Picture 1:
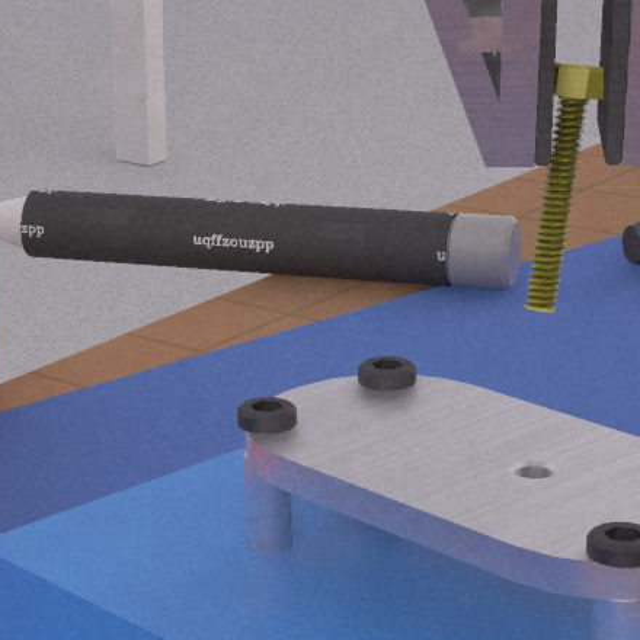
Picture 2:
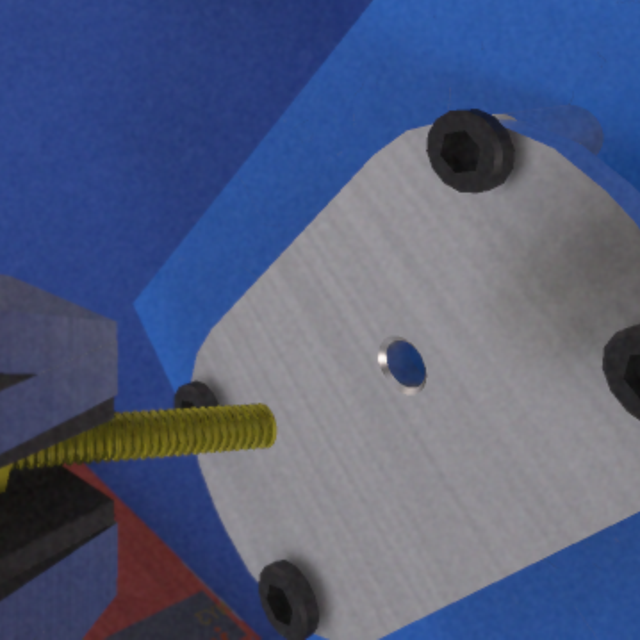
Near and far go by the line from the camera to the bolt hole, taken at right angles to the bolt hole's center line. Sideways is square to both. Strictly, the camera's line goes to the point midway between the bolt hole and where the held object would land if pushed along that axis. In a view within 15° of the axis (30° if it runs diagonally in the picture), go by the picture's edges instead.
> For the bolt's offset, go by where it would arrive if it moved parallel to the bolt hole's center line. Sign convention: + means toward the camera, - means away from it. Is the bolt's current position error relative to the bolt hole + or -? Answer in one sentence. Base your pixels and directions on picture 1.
The error is +.
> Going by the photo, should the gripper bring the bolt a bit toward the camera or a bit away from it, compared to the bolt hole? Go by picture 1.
A bit away from the camera, 1.2 mm.
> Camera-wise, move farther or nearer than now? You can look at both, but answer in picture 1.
Farther
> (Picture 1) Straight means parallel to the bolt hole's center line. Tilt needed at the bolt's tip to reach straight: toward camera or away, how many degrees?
Away, 10°
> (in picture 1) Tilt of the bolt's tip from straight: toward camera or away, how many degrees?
Toward, 10°
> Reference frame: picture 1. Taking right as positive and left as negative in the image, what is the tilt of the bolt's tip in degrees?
-7°
